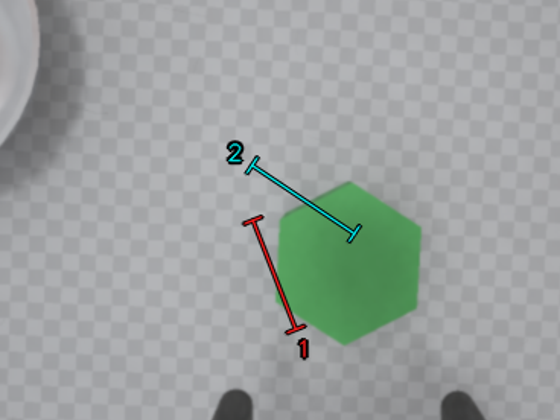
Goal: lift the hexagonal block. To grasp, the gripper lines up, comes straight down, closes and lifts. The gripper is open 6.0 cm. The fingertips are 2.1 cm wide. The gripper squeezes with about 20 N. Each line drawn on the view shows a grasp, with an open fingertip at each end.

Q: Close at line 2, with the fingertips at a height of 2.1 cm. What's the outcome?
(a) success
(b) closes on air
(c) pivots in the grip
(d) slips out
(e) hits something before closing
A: e
